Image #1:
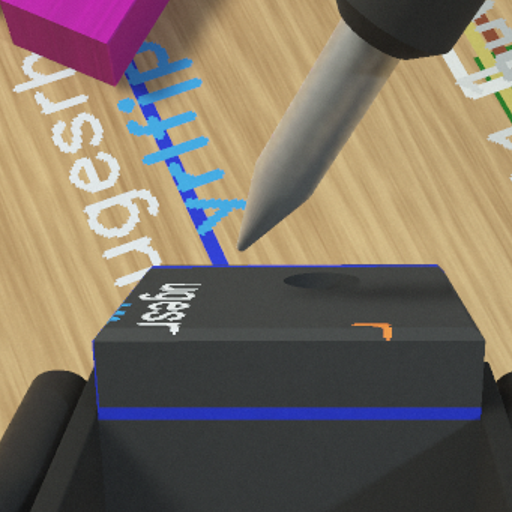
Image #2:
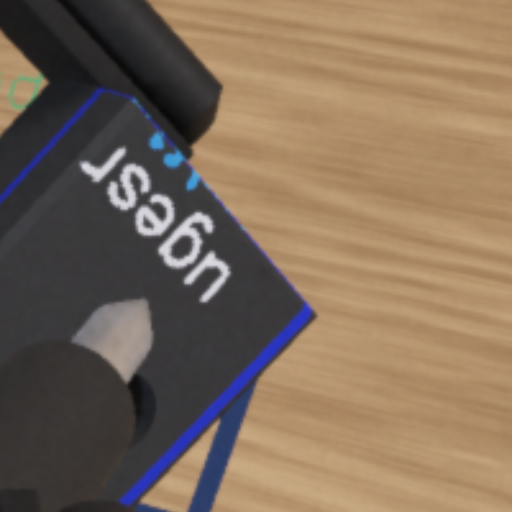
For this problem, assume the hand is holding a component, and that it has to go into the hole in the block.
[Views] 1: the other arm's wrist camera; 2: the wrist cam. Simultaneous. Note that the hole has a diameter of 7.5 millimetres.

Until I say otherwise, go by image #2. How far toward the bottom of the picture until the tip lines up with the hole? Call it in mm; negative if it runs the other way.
10.7

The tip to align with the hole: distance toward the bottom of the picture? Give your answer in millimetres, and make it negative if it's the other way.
10.7

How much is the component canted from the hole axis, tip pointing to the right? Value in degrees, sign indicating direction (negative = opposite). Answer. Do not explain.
38

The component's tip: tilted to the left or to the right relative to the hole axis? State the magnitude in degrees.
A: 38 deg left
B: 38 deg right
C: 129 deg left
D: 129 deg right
B

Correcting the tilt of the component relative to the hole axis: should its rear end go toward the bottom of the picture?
No

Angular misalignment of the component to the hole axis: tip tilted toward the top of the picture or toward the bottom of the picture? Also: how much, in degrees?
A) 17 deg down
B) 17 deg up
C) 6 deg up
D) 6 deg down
C
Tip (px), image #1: [240, 248]
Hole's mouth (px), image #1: [322, 280]
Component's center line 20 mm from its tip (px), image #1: [359, 57]
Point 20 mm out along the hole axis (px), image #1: [322, 61]
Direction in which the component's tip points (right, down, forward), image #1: [-0.49, 0.60, 0.63]
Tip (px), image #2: [143, 303]
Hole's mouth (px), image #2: [116, 412]
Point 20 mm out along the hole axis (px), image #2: [221, 487]
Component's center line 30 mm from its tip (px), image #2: [37, 443]
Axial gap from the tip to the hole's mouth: 4.6 mm
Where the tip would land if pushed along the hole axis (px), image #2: [120, 291]
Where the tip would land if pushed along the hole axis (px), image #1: [241, 299]
